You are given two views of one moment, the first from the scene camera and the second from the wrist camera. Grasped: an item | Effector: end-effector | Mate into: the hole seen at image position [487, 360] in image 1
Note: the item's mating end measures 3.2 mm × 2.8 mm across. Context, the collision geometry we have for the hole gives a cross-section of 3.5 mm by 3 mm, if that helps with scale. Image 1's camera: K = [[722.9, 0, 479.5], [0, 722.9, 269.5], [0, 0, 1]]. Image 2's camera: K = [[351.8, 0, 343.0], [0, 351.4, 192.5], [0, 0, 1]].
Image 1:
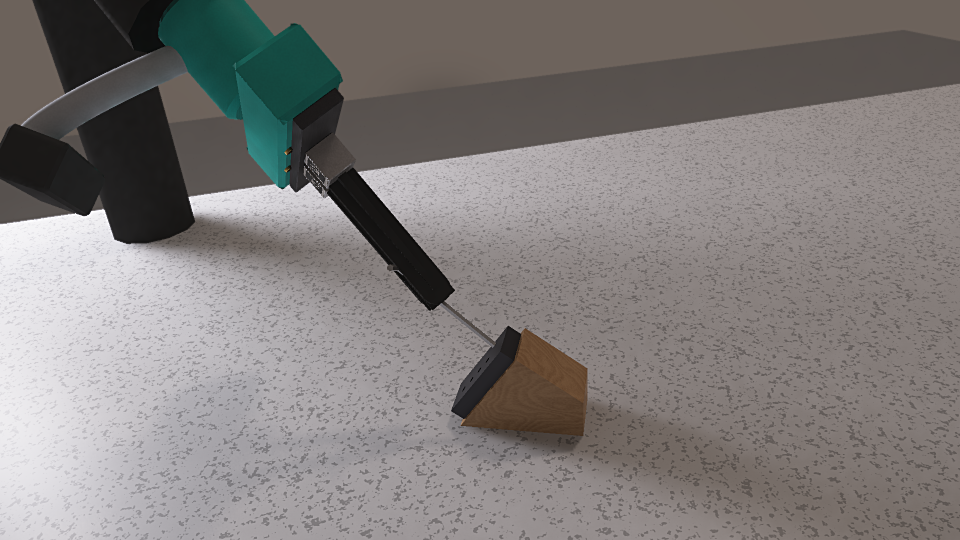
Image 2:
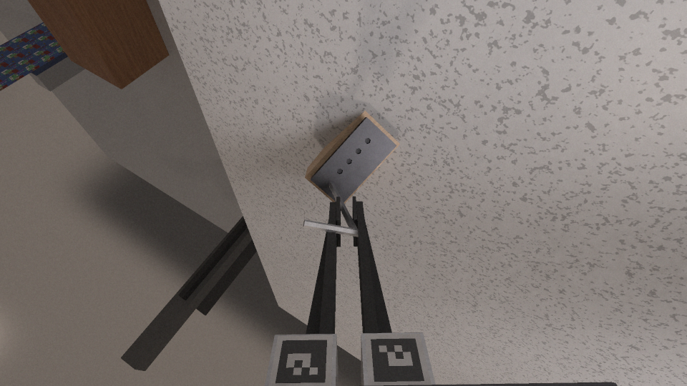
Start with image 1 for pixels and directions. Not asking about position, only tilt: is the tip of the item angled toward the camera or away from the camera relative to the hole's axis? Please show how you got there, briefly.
If it were straight, the item would be seen about 80° from end-on
It's seen about 88° from end-on
Its rear end leans 88 - 80 = 8° away from the camera, so its tip points toward the camera
Final answer: Toward
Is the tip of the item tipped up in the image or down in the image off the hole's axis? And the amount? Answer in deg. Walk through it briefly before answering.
Tip at (494, 345)
30 mm back along its center line: (447, 307)
If it were straight, that would be at (443, 312)
The difference has a component of 6.8 px up in the image
At about 2.05 px/mm, that's 6.8 / 2.05 = 3.3 mm
Its rear end leans asin(3.3 / 30) = 6° that way, so its tip points down in the image
Final answer: Down, 6°
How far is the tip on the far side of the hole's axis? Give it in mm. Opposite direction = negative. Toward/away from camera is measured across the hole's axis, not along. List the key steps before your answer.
Tip at (494, 345), hole at (487, 360)
Gap along the axis ≈ 1.4 mm
Pushed straight in, it lands at (497, 347)
Its miss has a component of 1.5 px toward the camera
Scale that way ≈ 0.37 px/mm
Offset = 1.5 / 0.37 = 4.1 mm
Final answer: -4.1
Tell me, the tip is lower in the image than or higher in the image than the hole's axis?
Higher
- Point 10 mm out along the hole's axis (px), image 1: (470, 349)
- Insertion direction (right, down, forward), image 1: [0.83, 0.54, 0.10]
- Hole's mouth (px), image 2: (339, 171)
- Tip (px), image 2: (331, 184)
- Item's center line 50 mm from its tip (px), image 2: (349, 221)
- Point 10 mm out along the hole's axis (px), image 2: (340, 174)
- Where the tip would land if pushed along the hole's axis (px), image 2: (331, 184)
